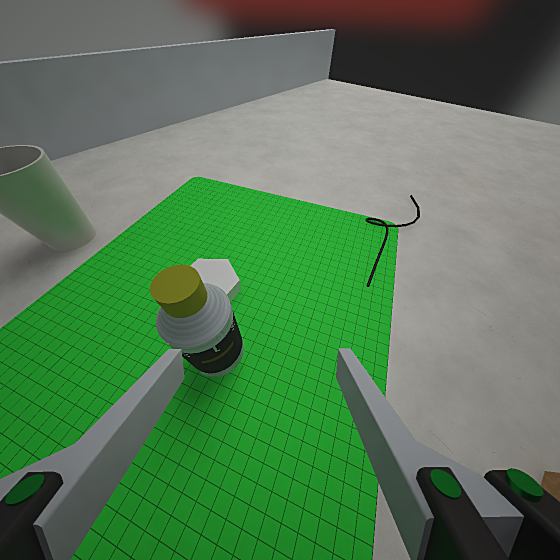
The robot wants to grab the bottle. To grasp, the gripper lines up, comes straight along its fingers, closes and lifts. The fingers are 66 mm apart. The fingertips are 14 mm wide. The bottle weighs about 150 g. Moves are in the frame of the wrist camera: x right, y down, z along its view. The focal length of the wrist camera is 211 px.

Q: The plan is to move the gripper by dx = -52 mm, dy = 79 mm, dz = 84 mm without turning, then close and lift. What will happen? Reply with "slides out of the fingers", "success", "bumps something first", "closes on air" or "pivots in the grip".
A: closes on air

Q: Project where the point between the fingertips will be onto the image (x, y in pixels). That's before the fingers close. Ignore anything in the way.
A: (207, 418)
